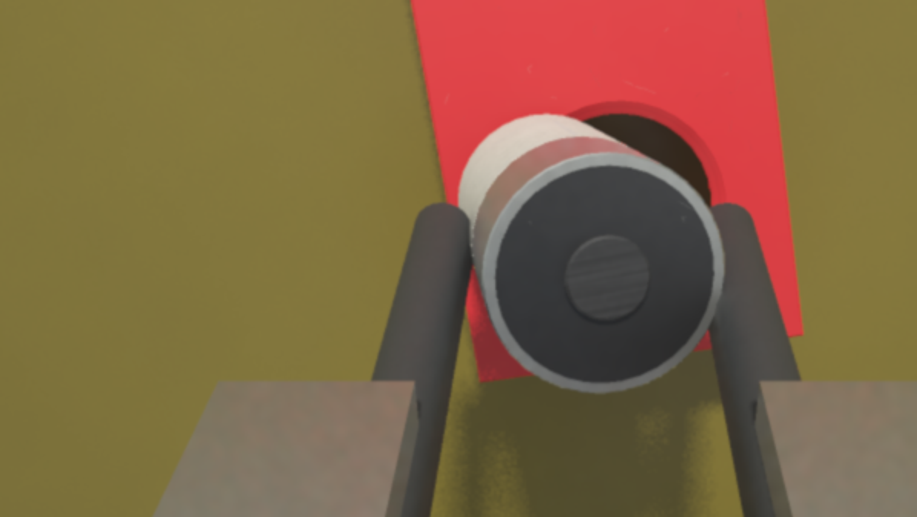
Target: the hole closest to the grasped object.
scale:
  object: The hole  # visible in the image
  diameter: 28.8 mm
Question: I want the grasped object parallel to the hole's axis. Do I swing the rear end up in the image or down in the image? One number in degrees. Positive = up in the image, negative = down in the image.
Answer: -1

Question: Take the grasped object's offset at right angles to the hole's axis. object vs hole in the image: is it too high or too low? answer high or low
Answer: high

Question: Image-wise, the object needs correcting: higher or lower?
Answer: Lower

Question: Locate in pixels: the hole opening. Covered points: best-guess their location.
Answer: [619, 208]

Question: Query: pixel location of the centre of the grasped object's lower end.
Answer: [545, 201]

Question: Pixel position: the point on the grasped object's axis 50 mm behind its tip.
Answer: [606, 276]

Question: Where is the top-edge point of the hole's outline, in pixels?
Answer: [619, 114]

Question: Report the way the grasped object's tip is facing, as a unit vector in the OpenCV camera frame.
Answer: [-0.16, -0.19, 0.97]

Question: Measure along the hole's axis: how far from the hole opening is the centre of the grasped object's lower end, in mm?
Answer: Can't tell exactly when looking along the axis: about 0 to 10 mm. A side view would help.

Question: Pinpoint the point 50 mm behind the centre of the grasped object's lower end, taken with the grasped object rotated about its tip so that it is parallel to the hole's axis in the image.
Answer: [530, 282]

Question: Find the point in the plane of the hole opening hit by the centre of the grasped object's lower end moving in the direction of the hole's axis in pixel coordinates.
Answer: [545, 197]
